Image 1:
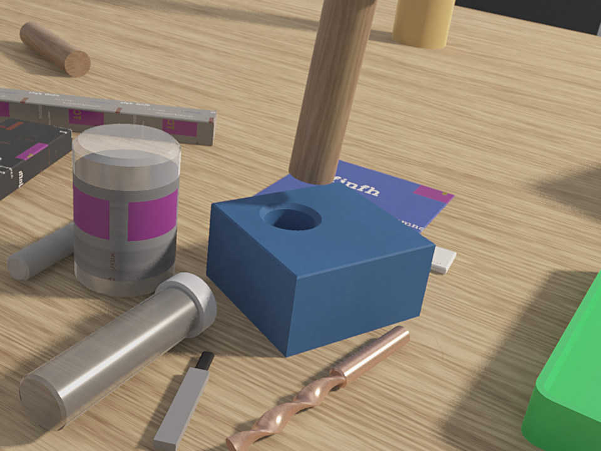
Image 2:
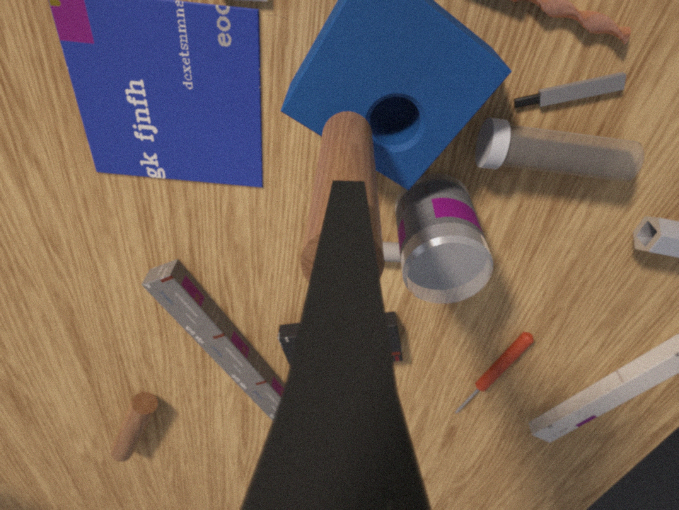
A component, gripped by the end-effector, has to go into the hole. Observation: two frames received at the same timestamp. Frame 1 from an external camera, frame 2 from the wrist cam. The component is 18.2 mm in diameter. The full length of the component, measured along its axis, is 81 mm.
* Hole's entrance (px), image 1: x=290, y=215
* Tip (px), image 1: x=311, y=174
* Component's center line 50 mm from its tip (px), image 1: x=339, y=48
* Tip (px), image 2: x=347, y=136
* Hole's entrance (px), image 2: x=395, y=123
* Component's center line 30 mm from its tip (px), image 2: x=346, y=169
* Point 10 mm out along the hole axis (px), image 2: x=396, y=135
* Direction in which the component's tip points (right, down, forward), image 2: [0.02, -0.56, 0.83]
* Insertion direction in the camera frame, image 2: [0.03, -0.63, 0.78]
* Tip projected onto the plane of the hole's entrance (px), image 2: x=347, y=124
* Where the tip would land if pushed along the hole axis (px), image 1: x=307, y=198

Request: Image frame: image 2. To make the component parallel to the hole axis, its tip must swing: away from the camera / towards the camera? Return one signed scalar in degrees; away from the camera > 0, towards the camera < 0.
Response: -5

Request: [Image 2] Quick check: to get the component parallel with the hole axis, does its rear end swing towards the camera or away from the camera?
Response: Away

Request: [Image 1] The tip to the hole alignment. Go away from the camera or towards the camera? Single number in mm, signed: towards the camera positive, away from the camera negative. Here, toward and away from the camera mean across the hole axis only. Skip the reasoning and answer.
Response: 17.1

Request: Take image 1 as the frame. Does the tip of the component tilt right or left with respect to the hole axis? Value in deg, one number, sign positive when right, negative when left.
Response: -4
